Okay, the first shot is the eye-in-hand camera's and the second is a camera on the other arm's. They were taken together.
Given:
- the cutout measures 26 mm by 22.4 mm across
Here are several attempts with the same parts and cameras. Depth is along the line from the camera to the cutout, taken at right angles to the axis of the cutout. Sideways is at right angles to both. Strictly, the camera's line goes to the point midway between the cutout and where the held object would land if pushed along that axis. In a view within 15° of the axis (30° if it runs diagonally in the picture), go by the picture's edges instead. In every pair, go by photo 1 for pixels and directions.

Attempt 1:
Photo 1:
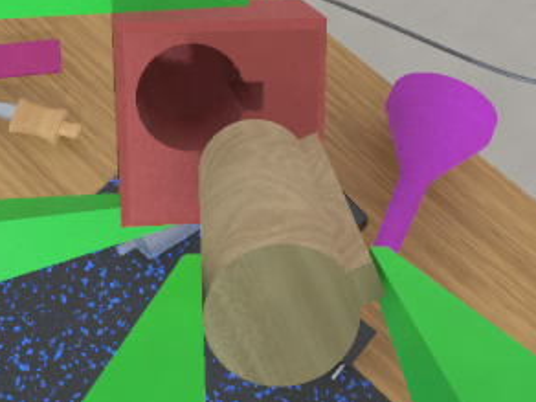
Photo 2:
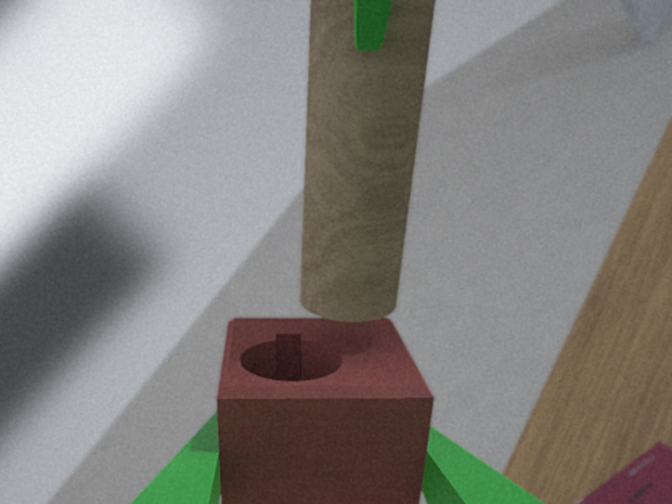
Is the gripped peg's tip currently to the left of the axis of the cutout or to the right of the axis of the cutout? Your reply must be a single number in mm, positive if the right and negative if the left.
5.4
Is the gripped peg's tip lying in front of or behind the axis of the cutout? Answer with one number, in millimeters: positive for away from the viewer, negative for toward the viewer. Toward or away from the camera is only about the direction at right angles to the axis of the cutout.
16.8
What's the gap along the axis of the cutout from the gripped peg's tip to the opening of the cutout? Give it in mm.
9.3 mm

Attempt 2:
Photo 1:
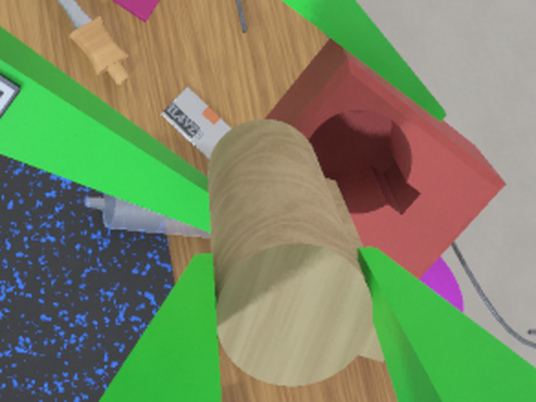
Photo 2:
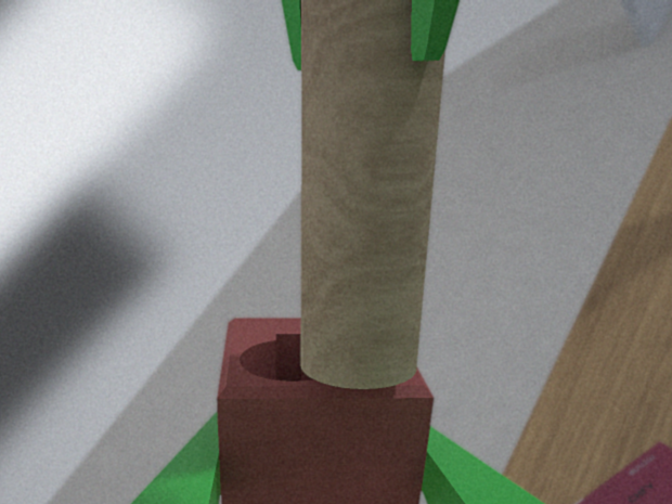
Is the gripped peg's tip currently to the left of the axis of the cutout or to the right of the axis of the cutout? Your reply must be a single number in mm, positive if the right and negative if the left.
-19.0
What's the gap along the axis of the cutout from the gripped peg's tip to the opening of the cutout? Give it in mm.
5.5 mm
